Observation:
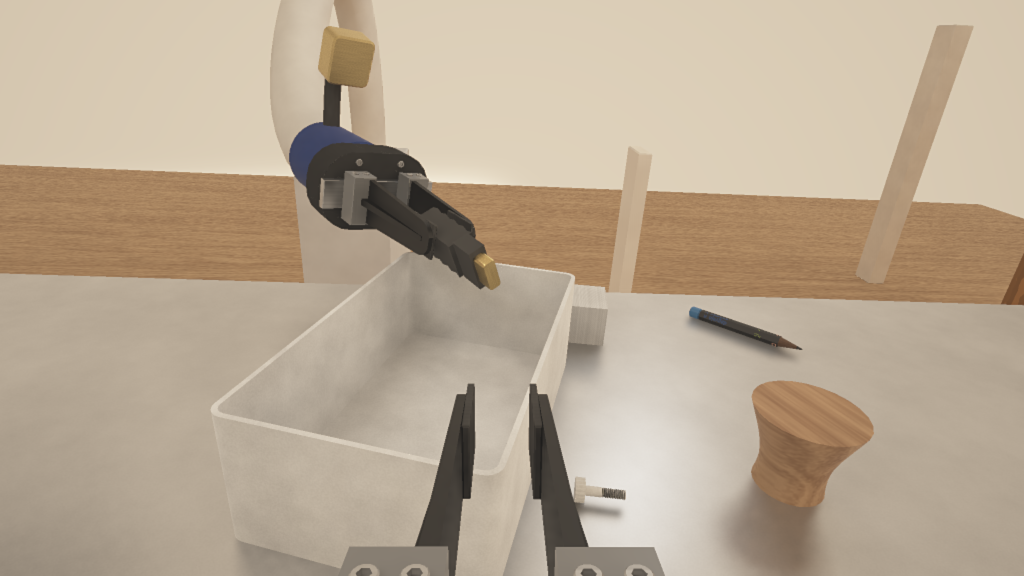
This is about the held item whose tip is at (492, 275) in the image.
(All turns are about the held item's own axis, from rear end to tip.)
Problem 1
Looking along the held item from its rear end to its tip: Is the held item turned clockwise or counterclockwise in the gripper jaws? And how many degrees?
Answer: Clockwise, 31 degrees
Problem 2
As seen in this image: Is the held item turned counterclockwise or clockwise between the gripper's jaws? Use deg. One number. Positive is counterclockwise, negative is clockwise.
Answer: 31
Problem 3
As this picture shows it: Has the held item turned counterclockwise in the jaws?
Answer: Yes
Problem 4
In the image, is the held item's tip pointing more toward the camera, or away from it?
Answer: Toward
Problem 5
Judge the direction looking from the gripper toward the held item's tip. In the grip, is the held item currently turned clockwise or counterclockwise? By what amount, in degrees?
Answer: Clockwise, 31 degrees
